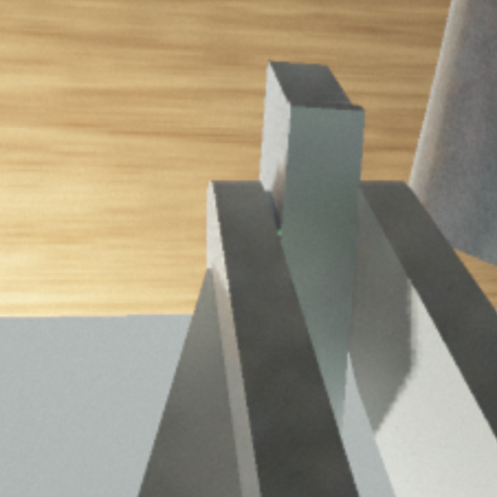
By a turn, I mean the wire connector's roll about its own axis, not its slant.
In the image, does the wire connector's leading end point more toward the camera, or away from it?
Away
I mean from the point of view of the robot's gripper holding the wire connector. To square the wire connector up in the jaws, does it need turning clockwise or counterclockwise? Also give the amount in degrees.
Counterclockwise, 4.1°
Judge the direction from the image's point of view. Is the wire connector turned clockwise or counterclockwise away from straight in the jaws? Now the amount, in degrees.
Clockwise, 4.1°
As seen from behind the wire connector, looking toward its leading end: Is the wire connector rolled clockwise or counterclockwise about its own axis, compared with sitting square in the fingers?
Clockwise
